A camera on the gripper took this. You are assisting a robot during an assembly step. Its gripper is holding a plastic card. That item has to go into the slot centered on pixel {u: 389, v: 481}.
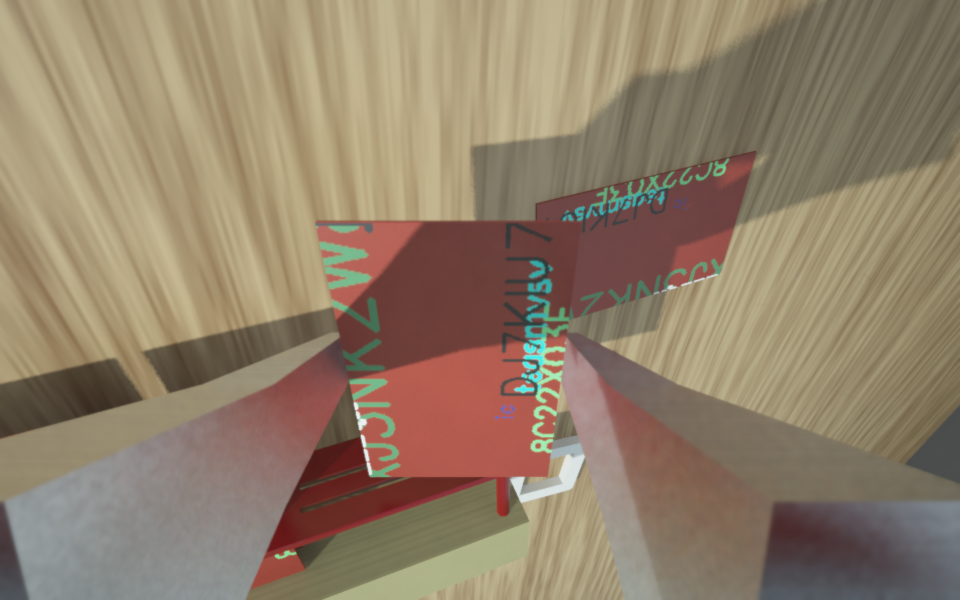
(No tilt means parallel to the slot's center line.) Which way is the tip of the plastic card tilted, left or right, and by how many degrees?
Left, 2 degrees

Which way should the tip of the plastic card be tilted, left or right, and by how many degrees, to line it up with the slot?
Right, 2 degrees

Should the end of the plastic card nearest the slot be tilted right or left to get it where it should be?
right

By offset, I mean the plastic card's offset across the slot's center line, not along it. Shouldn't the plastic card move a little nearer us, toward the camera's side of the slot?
No

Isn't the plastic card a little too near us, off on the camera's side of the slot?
Yes

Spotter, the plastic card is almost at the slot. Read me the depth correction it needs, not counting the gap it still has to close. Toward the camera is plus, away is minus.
-9 mm

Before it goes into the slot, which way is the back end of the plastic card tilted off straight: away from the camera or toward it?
The back end is tilted 2° away from the camera.

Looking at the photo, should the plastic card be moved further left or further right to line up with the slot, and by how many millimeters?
Further left, 21 mm

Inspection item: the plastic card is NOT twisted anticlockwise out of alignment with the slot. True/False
True

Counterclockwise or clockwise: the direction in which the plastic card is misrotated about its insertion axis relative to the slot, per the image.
clockwise

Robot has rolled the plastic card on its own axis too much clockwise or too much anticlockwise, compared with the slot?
clockwise
